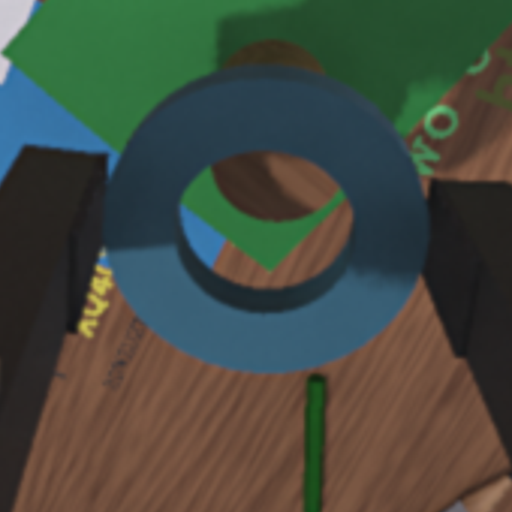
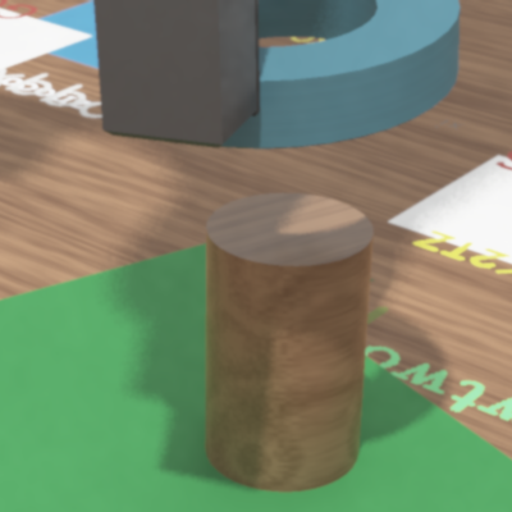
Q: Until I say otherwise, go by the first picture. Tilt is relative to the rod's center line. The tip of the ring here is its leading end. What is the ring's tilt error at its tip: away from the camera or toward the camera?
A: The tip is off by 4° away from the camera.
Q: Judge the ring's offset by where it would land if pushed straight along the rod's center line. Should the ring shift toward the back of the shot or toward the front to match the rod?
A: Toward the back
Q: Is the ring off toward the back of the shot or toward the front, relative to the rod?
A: Toward the front
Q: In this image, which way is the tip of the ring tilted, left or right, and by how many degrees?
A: Right, 3 degrees
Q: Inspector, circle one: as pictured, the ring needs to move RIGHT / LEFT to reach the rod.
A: Right
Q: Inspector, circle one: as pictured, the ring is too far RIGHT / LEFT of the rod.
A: Left
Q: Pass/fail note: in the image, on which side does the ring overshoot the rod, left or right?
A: Left
